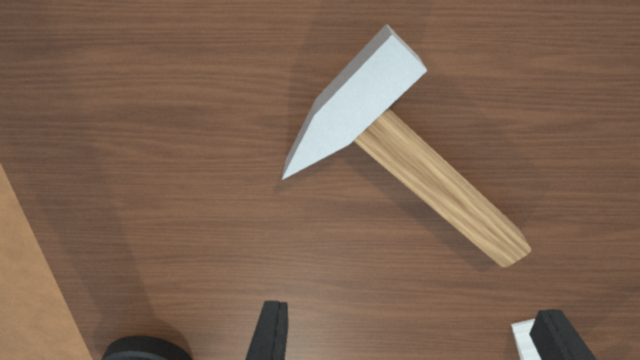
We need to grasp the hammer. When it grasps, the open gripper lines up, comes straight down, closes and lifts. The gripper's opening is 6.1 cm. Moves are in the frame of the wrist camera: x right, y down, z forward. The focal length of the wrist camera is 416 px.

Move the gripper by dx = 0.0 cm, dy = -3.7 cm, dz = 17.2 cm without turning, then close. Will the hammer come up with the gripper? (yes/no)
no
